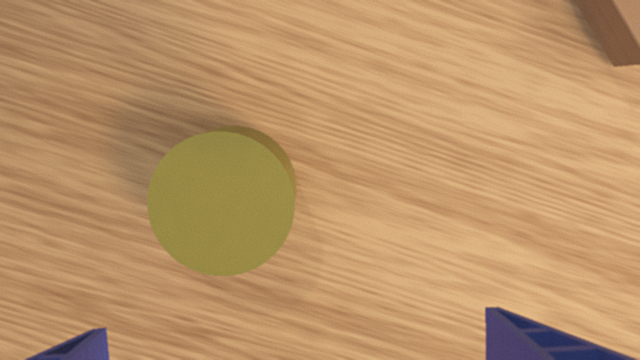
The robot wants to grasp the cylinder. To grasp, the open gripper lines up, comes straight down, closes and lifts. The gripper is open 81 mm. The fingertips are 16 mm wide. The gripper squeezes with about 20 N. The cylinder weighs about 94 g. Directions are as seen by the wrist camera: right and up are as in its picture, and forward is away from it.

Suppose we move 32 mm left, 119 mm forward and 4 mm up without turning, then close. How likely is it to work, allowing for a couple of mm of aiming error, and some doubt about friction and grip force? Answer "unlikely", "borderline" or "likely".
unlikely
